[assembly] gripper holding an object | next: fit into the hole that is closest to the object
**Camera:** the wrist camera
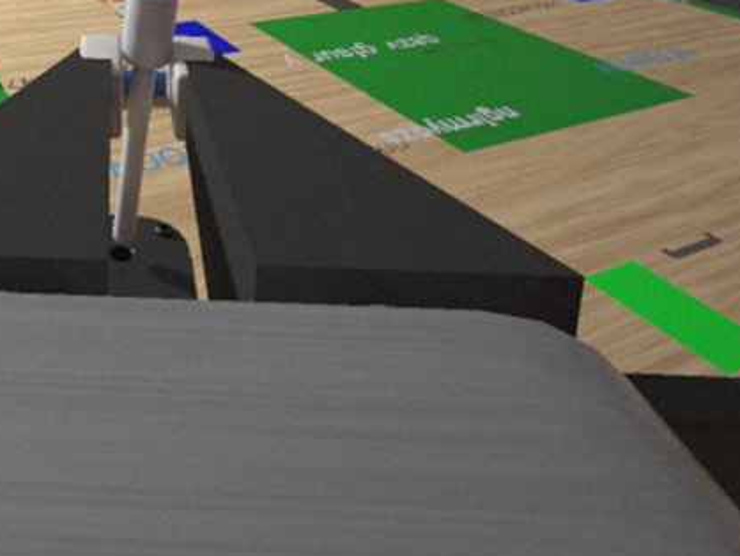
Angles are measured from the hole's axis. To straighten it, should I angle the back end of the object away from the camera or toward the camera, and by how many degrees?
Away from the camera, 2.7 degrees

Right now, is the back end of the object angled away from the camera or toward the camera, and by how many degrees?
Toward the camera, 2.7 degrees

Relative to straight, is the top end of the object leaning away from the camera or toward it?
It leans 2.7 degrees toward the camera.

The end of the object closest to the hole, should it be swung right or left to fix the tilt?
It should be swung right.
